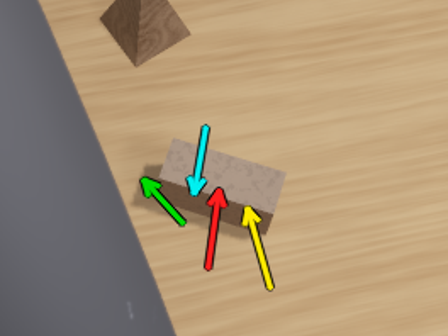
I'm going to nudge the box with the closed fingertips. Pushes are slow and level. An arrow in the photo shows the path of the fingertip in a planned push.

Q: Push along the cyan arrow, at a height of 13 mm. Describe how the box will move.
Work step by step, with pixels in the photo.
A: The push goes from [205, 127] to [194, 192].
In the photo, it goes mostly down.
The center of mass is at [220, 187]. Projected to the push's height, it's at [219, 191].
The push's line passes left of the center of mass.
Pushing down, left of the center of mass, turns it counterclockwise.
Answer: It slides, and turns counterclockwise by about 35° (seen from above).
